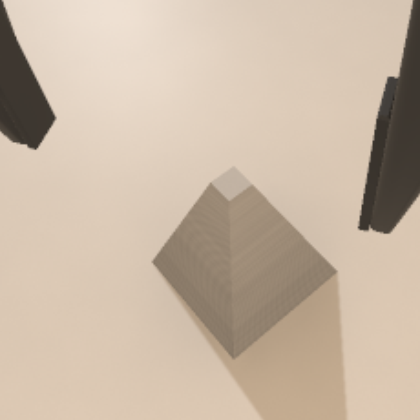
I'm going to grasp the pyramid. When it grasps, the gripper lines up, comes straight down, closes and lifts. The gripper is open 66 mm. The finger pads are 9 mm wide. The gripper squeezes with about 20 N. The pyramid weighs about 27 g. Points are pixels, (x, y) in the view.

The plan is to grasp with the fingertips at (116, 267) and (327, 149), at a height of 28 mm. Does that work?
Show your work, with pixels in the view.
Way in: clear.
The fingers overlap it by 19 mm from their tips.
Width at the pads: 20 mm
Once gripped, the pads press on it about 20° from head-on.
Weight: about 27 g
Center of mass: (240, 245), 6 mm horizontally from the middle of where it's gripped
The pads can hold that.
Answer: Yes
